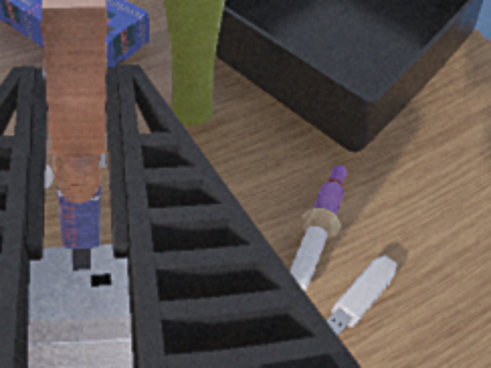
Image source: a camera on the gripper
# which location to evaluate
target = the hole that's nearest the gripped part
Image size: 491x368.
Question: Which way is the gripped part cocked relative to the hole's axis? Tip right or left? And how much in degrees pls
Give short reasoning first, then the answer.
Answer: Tip at (81, 265)
50 mm back along its center line: (77, 146)
If it were straight, that would be at (53, 137)
The difference has a component of 22.1 px right
At about 5.53 px/mm, that's 22.1 / 5.53 = 4.0 mm
Its back end leans asin(4.0 / 50) = 5° that way, so its tip points left
Final answer: left, 5°
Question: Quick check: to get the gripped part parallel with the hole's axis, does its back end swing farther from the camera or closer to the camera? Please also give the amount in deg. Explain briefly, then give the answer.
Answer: If it were straight, the gripped part would be seen about 29° from end-on
It's seen about 26° from end-on
Its back end leans 29 - 26 = 3° closer to the camera, so its tip points farther from the camera
Final answer: farther, 3°
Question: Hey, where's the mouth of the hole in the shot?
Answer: (100, 280)
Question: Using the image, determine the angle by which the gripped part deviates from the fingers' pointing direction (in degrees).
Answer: 90°
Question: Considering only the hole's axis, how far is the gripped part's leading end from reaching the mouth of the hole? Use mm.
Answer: 7.6 mm
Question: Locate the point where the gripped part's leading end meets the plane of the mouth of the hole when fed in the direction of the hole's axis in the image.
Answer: (84, 279)
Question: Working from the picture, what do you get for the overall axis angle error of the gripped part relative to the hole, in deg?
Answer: 6°
